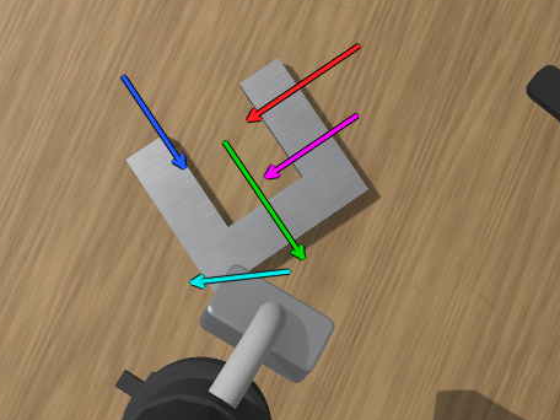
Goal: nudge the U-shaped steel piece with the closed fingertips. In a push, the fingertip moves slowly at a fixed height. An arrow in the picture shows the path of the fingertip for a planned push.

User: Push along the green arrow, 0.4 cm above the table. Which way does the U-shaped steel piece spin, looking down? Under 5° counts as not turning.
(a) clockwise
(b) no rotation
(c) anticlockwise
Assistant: b
